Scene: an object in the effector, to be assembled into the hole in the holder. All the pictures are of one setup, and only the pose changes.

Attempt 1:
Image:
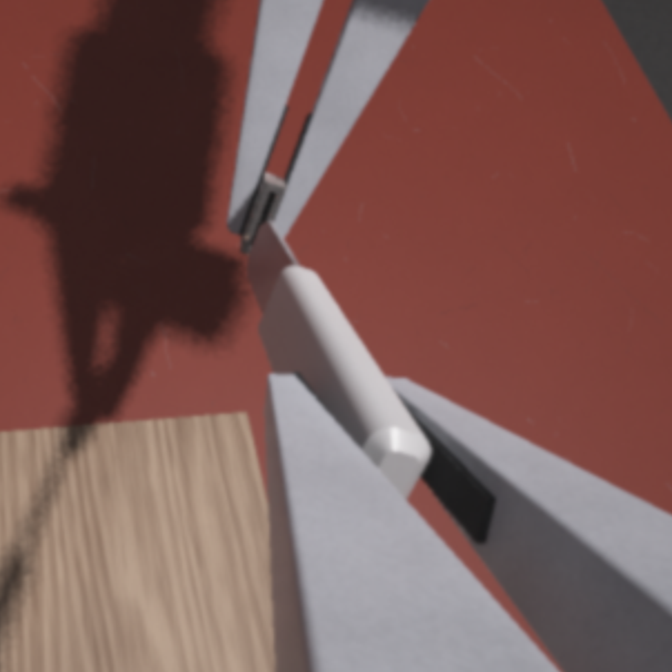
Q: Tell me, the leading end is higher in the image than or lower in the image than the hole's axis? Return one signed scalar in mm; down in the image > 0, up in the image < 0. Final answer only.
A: 5

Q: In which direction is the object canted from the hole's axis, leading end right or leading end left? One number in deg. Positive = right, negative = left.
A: -8

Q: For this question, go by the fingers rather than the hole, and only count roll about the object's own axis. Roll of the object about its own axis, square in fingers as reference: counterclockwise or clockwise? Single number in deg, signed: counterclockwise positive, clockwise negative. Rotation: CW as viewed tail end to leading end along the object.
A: -15

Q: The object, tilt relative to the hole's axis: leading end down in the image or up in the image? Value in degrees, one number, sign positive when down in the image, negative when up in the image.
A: -7
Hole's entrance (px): x=262, y=220

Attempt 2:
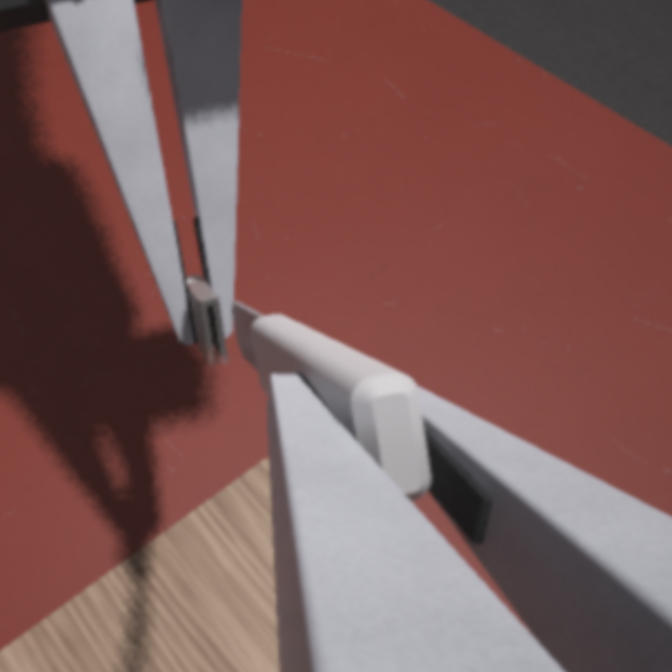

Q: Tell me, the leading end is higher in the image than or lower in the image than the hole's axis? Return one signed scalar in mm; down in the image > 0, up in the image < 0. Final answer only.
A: -4

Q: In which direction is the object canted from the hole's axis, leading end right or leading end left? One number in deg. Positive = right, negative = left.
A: 1

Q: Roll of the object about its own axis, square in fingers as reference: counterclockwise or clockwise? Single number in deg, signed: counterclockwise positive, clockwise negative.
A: 14

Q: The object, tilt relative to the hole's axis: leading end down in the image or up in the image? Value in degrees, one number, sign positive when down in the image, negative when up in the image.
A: 6
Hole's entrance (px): x=214, y=332

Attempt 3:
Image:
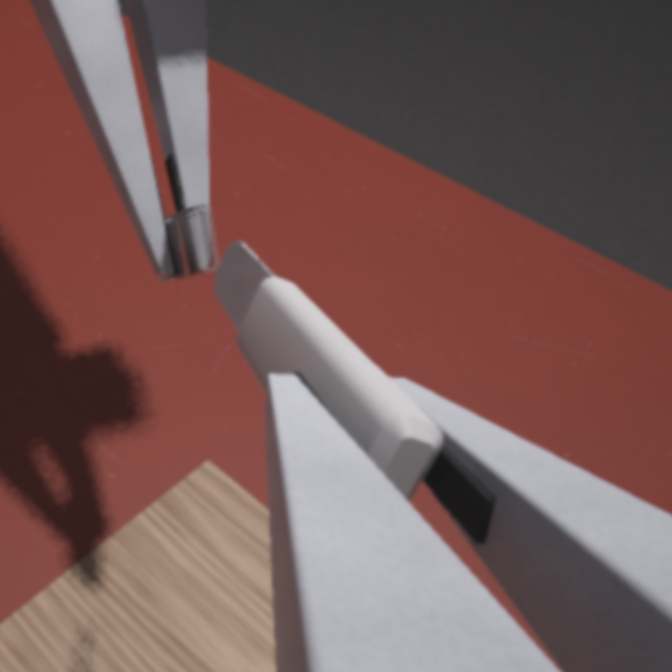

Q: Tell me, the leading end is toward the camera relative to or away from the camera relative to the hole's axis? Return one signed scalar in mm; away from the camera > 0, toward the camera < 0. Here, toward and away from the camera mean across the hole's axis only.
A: -3

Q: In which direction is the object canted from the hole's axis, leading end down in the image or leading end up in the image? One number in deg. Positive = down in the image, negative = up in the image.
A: -14

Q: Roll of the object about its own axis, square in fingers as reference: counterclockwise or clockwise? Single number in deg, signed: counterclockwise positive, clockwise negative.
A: -18

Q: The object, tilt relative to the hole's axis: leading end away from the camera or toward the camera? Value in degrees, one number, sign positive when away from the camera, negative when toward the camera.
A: 15
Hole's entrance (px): x=206, y=239

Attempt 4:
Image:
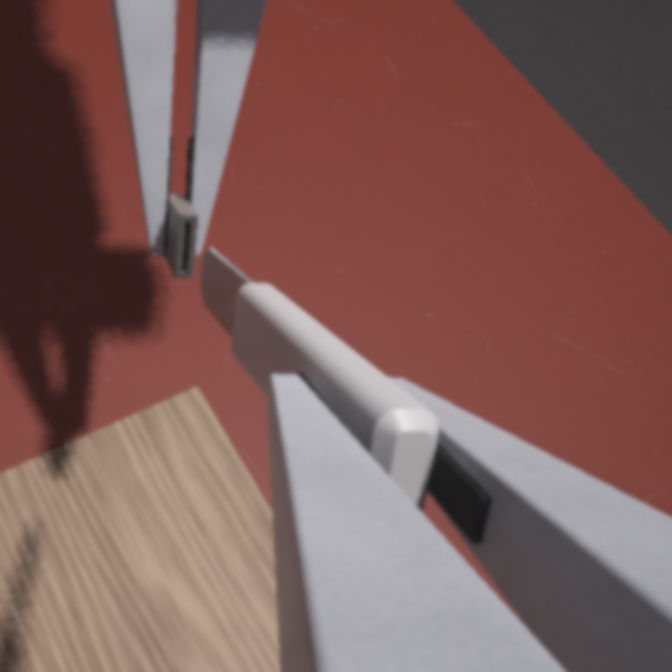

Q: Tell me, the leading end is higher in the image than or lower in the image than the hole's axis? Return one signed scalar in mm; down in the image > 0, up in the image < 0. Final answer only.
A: 0

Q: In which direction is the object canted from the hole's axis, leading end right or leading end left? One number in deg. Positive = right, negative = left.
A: -3

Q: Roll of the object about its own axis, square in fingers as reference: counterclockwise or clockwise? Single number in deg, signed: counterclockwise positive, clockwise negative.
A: 0

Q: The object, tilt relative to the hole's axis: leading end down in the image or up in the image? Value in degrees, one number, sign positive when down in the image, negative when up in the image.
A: 2
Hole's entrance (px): x=186, y=247

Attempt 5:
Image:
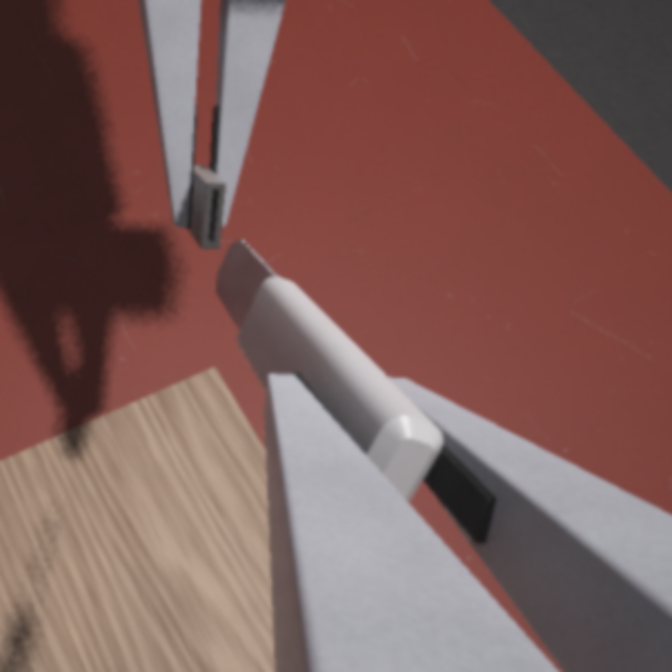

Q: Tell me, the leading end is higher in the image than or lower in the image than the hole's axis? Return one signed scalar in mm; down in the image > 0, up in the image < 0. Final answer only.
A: 7

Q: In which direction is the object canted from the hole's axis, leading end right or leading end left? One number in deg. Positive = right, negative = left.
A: 0

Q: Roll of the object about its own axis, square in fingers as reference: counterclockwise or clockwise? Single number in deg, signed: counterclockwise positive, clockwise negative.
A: -19

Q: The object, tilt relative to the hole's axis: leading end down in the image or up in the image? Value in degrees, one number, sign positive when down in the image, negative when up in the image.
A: 0
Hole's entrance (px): x=213, y=216

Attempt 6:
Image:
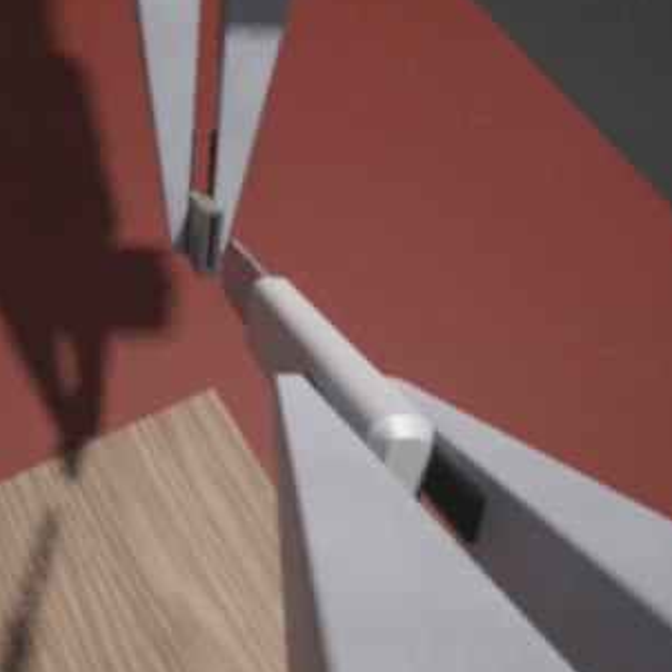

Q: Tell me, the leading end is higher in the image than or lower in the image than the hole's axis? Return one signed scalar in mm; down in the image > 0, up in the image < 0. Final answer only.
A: 0

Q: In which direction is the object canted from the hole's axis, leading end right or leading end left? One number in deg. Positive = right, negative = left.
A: 0

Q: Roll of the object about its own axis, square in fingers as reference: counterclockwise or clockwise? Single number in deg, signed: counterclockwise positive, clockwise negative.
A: 0

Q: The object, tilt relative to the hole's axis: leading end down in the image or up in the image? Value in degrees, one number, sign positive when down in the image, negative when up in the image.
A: 0
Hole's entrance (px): x=211, y=244

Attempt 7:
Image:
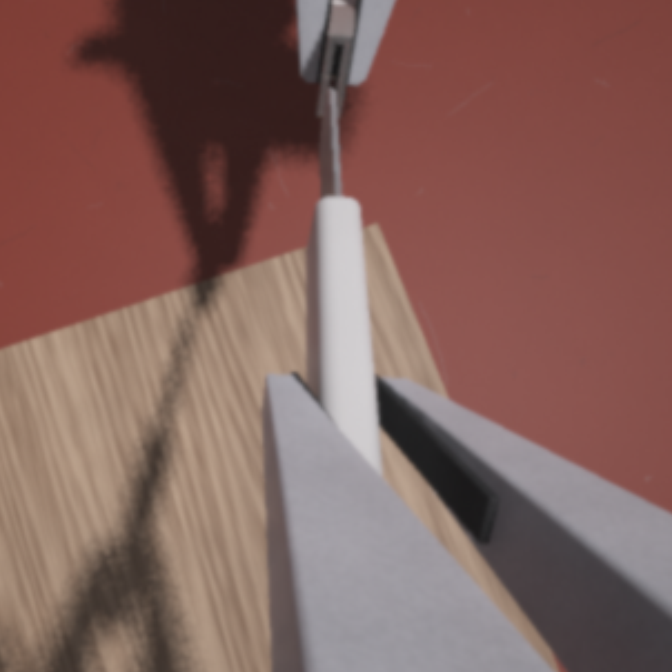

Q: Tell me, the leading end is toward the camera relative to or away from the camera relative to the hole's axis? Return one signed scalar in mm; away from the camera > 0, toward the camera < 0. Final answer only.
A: 4

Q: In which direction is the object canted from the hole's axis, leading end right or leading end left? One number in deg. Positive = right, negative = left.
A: -4

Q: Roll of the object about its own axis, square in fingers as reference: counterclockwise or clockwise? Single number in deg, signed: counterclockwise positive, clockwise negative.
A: 5

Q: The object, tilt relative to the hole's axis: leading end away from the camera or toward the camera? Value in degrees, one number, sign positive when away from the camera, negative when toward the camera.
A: -10
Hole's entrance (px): x=334, y=78

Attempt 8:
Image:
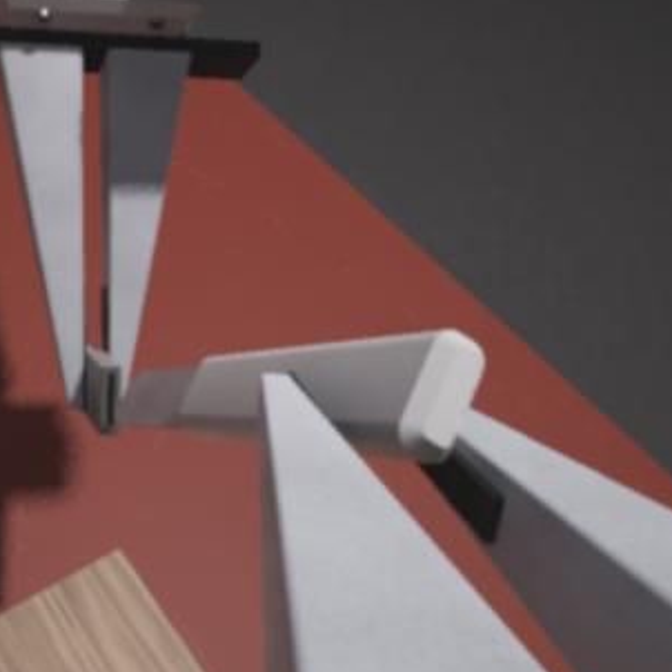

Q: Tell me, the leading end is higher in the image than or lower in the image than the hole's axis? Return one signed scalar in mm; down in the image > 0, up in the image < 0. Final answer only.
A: -2

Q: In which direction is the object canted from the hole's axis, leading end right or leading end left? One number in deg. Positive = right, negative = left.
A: -8

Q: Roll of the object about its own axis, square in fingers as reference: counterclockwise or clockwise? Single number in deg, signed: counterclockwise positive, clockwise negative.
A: -26

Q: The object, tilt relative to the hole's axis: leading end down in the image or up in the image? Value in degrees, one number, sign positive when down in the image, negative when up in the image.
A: 11
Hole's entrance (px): x=110, y=400
